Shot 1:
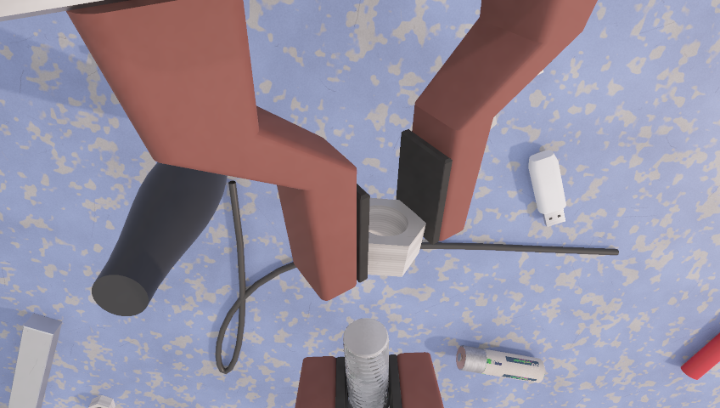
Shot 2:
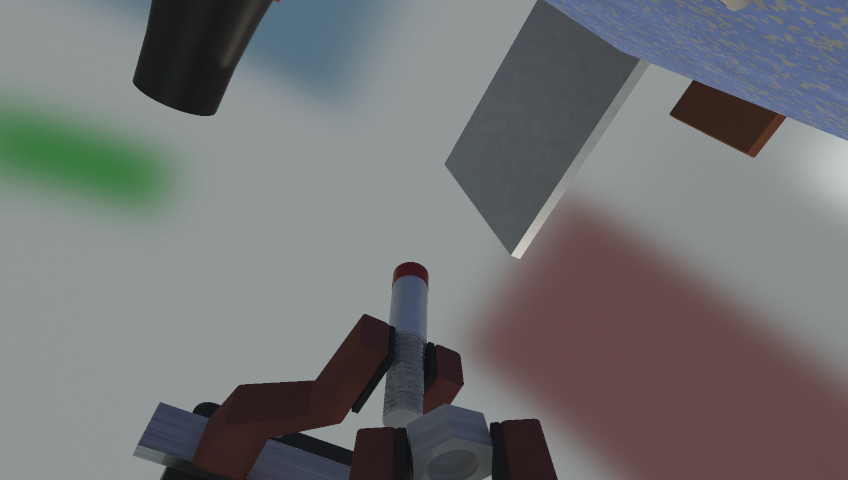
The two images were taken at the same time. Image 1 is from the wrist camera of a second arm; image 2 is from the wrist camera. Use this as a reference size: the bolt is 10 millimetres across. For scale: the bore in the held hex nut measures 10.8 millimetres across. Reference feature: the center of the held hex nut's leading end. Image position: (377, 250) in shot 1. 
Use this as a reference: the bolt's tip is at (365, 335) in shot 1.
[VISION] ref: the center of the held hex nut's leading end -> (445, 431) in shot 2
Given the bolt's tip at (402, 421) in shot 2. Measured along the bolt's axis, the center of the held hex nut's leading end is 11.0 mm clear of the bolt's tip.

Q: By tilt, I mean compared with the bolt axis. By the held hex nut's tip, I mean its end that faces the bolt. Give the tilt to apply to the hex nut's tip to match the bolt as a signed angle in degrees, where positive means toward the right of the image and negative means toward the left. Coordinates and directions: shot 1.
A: +8°

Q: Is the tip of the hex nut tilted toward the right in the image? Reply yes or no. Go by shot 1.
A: no

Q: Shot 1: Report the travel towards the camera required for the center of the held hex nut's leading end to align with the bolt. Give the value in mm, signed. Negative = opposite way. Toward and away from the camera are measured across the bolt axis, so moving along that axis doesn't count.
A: 14.2

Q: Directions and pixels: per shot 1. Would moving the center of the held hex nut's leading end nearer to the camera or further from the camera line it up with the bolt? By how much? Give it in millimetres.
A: 14.2 mm nearer

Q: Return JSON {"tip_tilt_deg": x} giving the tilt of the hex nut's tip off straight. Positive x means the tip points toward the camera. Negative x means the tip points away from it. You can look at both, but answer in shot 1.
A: {"tip_tilt_deg": 6}

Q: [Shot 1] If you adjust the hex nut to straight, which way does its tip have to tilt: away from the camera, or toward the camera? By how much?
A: Away from the camera, 6 degrees

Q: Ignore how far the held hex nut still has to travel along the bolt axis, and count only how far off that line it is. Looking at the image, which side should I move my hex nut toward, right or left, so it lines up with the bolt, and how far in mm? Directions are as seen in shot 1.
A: Left, 3.0 mm

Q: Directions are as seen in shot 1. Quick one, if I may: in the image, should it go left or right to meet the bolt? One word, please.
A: left
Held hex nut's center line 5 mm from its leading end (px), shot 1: (380, 233)
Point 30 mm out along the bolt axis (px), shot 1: (361, 233)
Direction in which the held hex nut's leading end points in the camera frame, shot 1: [-0.12, 0.82, 0.57]
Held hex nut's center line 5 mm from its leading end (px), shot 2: (449, 452)
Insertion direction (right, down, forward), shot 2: [0.02, -0.55, 0.84]
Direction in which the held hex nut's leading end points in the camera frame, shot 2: [-0.16, -0.54, 0.83]
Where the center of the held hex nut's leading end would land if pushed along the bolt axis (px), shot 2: (444, 391)
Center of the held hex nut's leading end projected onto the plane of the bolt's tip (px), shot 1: (377, 283)

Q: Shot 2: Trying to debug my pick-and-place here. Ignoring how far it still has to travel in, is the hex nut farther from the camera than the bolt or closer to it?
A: Closer

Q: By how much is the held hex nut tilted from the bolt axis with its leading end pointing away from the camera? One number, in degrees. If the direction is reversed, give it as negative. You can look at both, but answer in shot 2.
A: 1
